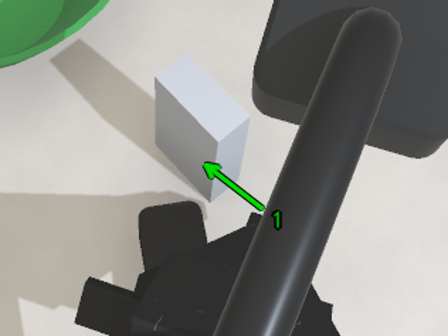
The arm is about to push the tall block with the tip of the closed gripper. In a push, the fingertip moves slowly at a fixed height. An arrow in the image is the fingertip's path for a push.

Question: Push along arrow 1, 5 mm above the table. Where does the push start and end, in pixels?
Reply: From [261, 208] to [206, 165]

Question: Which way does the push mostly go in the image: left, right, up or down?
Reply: left

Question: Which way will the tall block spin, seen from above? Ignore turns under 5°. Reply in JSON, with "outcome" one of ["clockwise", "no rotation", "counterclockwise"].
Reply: {"outcome": "no rotation"}
